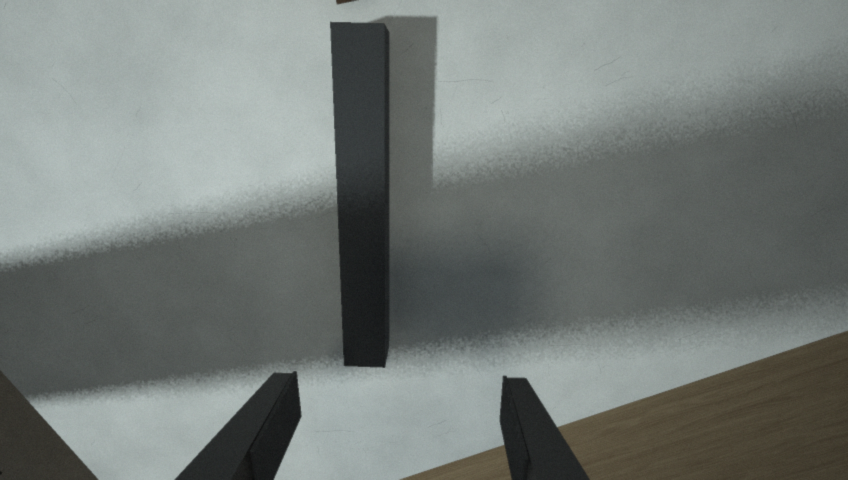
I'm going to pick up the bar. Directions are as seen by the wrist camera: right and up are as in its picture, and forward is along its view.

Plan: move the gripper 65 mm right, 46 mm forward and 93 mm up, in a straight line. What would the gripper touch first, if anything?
Nothing

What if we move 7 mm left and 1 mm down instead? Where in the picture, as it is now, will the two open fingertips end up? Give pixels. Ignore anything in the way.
(277, 397) and (478, 401)

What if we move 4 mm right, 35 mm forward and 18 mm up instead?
(338, 314) and (494, 317)
